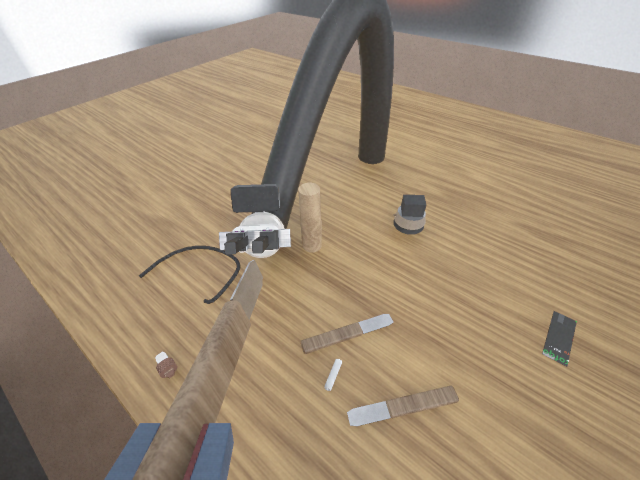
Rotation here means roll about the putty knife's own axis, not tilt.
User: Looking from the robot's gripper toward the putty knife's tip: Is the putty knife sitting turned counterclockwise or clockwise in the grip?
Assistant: counterclockwise
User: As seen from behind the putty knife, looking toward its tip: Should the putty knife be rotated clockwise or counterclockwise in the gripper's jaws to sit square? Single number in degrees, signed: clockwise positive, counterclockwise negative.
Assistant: 19
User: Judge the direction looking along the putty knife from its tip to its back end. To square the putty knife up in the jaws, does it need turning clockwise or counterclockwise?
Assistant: counterclockwise
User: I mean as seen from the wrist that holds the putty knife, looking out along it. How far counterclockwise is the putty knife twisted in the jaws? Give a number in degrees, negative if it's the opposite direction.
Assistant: 19
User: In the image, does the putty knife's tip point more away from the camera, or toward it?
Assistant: away
